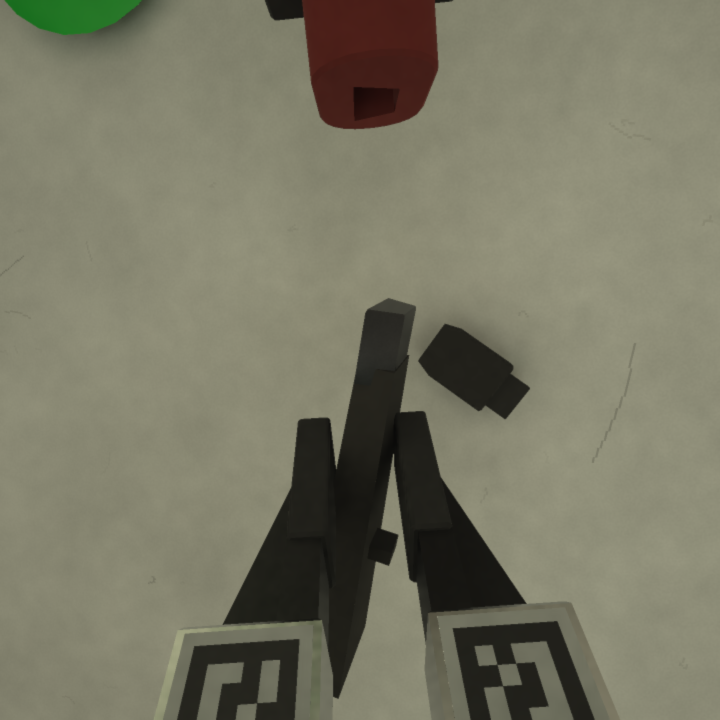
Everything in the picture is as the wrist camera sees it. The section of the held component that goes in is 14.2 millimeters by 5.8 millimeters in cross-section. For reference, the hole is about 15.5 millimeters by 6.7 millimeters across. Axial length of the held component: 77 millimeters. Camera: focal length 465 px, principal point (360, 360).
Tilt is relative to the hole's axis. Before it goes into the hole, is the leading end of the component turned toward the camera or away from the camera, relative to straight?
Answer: toward

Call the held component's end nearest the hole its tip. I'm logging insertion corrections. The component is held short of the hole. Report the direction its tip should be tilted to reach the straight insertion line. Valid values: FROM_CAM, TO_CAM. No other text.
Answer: FROM_CAM

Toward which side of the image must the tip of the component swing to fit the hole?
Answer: Left

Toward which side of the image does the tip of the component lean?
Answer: Right

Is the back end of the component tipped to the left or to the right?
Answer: left
